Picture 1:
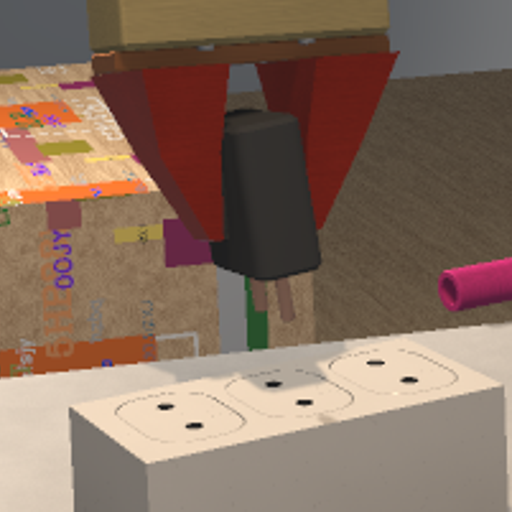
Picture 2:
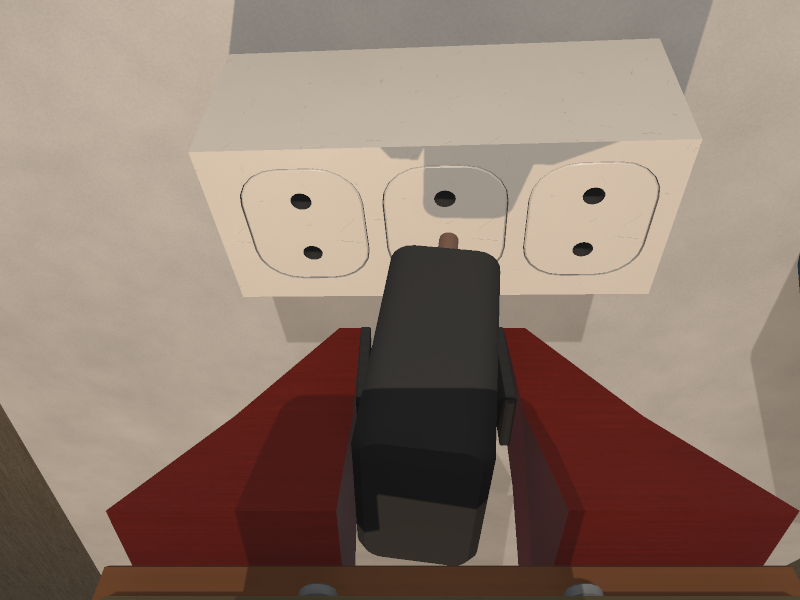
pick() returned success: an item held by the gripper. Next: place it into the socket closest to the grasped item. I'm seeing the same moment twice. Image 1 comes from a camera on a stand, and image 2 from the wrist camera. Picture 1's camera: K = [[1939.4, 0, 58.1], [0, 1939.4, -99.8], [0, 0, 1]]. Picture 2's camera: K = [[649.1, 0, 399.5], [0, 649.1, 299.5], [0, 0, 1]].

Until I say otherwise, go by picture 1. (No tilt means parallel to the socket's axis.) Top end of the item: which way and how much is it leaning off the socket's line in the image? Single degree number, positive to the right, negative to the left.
-7°

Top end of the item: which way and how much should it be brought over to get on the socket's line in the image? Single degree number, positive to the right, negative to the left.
7°

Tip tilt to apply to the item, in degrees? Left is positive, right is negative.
+7°

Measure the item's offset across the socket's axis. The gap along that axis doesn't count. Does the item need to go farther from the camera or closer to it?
Closer to the camera, by 6.2 mm.

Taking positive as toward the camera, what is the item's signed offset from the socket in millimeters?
-6.2 mm

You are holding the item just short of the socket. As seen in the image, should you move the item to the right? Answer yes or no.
Yes

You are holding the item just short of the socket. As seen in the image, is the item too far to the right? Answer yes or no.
No

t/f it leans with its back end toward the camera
false

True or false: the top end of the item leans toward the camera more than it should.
False

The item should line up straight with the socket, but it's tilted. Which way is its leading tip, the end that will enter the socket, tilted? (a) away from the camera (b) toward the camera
b
